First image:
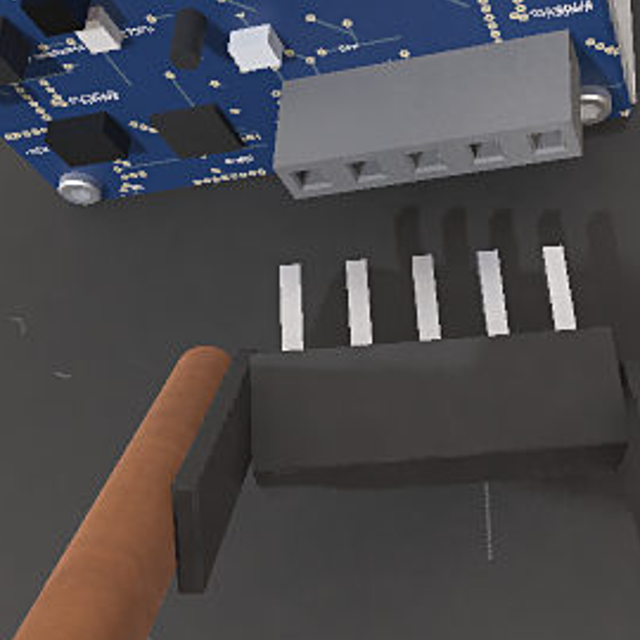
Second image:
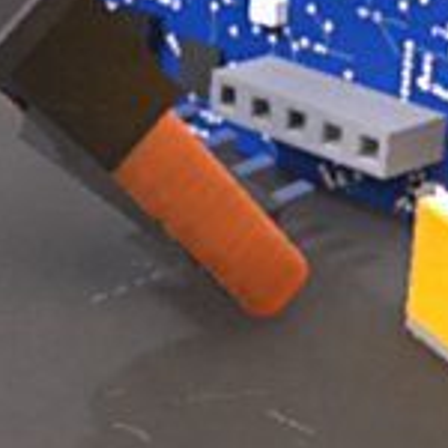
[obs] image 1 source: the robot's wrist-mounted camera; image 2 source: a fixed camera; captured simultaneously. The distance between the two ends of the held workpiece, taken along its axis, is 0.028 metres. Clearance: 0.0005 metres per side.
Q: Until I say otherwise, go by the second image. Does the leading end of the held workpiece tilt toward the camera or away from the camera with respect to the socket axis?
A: away
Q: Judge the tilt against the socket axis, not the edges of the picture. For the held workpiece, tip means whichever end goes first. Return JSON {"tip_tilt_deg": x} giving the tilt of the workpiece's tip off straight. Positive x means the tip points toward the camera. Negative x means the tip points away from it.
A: {"tip_tilt_deg": -6.1}
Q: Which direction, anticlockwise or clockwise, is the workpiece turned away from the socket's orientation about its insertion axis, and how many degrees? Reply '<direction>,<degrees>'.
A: clockwise,17.6
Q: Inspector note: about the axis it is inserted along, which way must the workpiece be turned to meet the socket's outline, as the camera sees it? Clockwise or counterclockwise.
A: counterclockwise
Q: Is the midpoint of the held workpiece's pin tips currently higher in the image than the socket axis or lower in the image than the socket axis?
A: higher
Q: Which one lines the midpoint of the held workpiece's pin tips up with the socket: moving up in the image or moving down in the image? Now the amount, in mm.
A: 1 mm down
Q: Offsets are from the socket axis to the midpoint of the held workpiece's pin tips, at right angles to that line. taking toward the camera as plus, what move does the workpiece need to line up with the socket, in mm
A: -1 mm
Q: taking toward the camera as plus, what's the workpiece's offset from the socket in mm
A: +1 mm
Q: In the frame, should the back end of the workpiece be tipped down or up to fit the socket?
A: up
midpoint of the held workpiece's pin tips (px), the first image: (421, 261)
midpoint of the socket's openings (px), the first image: (425, 161)
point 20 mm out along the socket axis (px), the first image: (419, 297)
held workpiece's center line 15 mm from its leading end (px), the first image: (432, 370)
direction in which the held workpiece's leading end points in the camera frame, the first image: [-0.09, -0.88, 0.46]
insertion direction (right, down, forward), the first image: [0.03, -0.90, 0.43]
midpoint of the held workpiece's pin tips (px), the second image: (230, 137)
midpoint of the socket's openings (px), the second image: (295, 123)
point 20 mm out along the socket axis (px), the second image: (208, 149)
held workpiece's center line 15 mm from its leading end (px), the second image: (171, 161)
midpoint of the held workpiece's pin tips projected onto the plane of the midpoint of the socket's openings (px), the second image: (297, 117)
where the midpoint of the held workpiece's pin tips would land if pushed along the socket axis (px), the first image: (425, 156)
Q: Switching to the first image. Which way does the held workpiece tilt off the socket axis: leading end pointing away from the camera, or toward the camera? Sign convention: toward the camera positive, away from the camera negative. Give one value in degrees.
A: -1.9
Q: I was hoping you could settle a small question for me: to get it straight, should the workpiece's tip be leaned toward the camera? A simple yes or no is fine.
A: Yes
